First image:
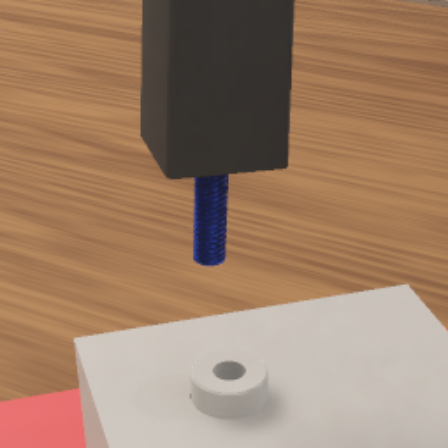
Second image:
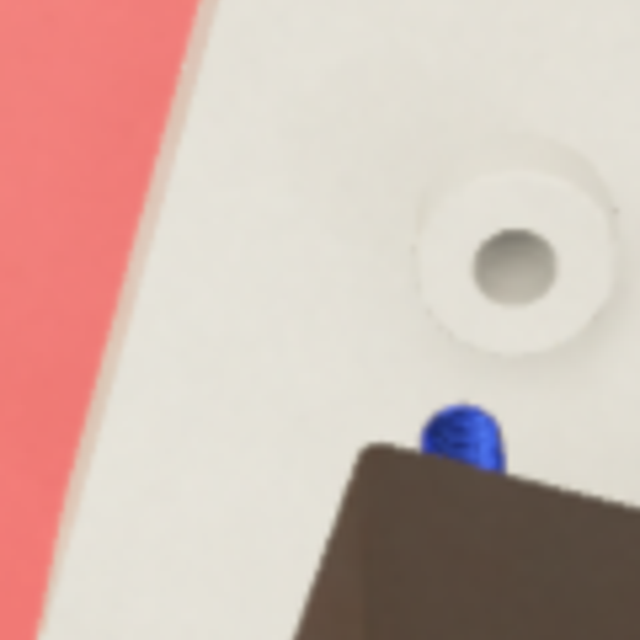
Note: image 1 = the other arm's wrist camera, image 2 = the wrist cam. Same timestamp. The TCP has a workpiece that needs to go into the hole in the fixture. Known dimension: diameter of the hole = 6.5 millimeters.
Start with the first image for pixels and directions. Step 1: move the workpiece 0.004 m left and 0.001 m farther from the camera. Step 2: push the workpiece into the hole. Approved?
No. That move goes the wrong way. Shift the workpiece 0.004 m right and 0.001 m farther from the camera. Then guide it straight in.
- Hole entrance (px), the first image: [229, 370]
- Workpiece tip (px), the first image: [209, 258]
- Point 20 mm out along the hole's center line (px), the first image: [229, 281]
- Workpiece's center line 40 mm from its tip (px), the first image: [215, 23]
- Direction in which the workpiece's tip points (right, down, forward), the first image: [-0.02, 0.78, 0.62]
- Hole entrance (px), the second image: [514, 268]
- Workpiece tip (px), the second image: [460, 439]
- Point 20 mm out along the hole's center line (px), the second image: [515, 411]
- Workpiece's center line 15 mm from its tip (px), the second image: [467, 564]
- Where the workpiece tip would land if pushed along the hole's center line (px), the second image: [465, 255]
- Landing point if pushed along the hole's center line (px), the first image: [210, 374]
